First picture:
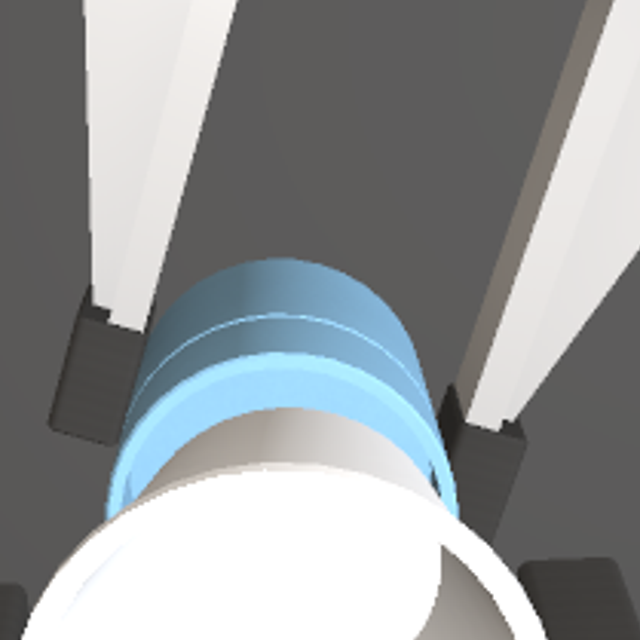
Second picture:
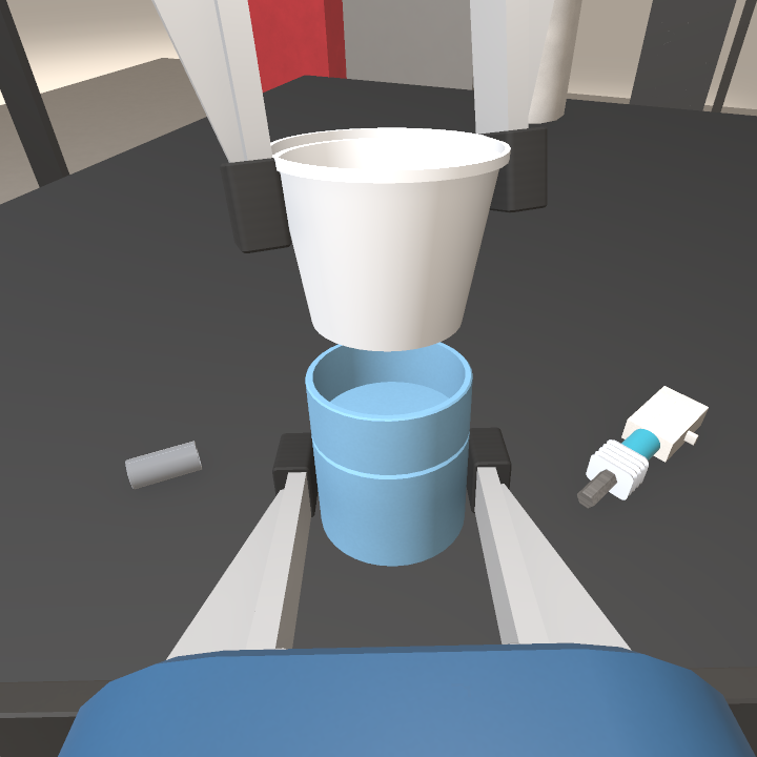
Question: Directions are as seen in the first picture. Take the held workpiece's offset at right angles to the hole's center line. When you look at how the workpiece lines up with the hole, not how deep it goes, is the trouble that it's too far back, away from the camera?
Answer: No
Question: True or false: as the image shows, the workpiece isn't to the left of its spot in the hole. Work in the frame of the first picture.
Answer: True
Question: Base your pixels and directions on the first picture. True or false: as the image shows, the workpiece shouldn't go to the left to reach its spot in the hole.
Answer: False
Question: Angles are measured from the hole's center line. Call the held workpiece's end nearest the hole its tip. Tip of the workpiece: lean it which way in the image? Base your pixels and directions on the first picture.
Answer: Left
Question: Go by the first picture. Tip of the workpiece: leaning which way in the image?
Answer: Right
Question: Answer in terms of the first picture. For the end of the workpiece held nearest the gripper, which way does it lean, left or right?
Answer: left
